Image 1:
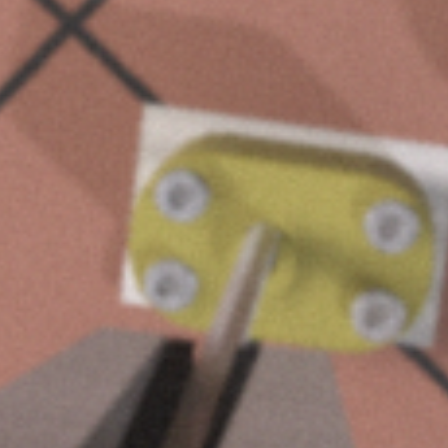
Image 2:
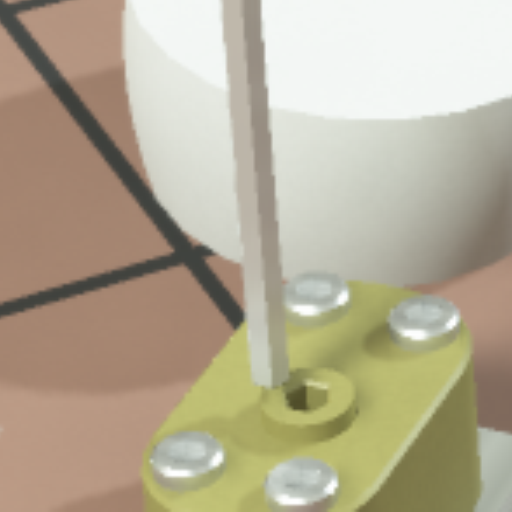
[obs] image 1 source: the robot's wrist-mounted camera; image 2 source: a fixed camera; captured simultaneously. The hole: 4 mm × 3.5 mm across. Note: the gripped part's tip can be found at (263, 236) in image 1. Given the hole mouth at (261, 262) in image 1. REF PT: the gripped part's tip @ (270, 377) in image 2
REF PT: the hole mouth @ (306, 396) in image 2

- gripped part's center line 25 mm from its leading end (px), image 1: (243, 293)
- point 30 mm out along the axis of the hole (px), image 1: (235, 332)
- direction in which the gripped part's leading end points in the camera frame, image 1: [0.05, -0.20, 0.98]
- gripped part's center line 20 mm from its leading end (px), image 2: (254, 177)
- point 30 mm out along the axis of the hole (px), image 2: (279, 92)
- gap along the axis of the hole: 1 mm
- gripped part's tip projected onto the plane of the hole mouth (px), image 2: (271, 388)
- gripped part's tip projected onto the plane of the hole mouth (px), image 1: (264, 234)
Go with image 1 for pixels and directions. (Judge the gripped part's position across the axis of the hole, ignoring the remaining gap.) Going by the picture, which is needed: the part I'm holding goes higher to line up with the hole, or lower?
lower
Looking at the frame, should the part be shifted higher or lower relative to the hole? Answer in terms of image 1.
Lower
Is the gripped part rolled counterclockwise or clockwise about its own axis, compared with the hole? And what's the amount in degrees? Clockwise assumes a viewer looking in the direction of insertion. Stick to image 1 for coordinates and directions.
Unclear from this view: probably between 23° clockwise and 5° counterclockwise. A closer look or another angle would help.
